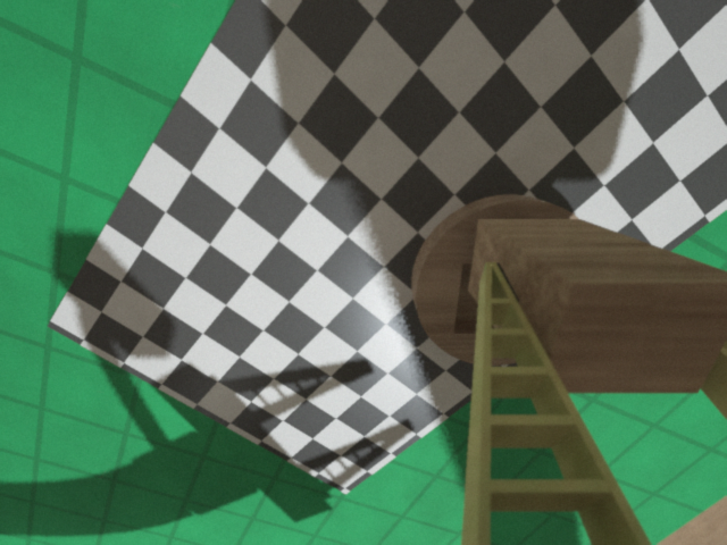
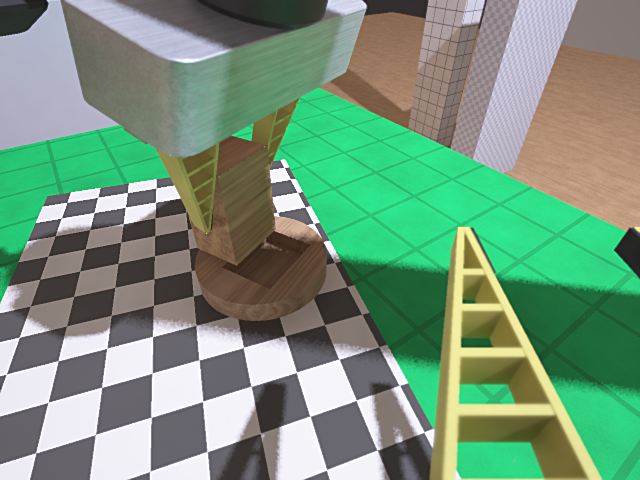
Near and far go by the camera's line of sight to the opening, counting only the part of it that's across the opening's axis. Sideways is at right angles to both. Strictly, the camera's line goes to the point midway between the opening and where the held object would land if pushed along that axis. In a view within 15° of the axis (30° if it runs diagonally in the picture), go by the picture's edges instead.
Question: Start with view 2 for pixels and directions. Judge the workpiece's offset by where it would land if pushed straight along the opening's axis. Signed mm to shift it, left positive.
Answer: -18 mm

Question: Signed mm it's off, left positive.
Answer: 18 mm

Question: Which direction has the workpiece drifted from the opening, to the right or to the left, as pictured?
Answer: It has drifted to the left.

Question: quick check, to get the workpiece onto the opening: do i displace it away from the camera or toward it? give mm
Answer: toward the camera, 17 mm

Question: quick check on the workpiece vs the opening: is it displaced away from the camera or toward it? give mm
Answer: away from the camera, 17 mm
